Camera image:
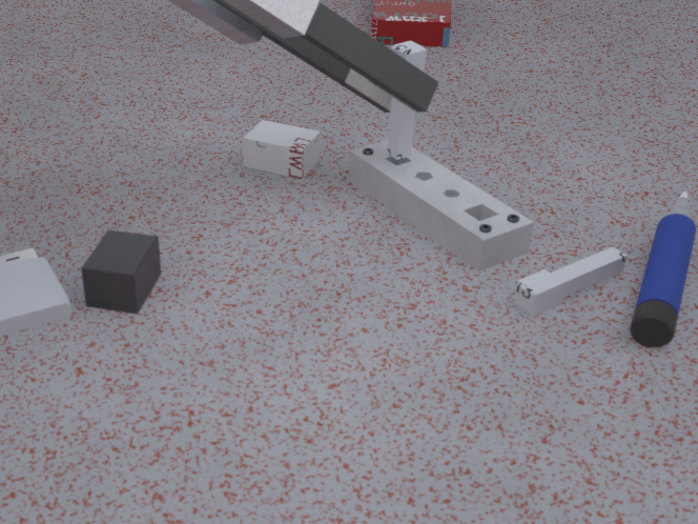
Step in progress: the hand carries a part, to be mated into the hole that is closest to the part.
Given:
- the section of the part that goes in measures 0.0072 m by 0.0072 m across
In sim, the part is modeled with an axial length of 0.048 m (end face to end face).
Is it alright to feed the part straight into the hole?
Yes. It's lined up and straight, so push it straight in.
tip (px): [398, 154]
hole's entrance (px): [398, 159]
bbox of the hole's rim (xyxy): [384, 153, 411, 165]
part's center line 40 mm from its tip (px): [406, 64]
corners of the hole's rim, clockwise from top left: [384, 158], [400, 153], [411, 160], [396, 165]
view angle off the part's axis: 63 deg
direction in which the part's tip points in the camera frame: [0.04, 0.80, 0.60]
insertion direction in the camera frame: [0.04, 0.80, 0.60]
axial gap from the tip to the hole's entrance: 2.3 mm
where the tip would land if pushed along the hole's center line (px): [398, 159]
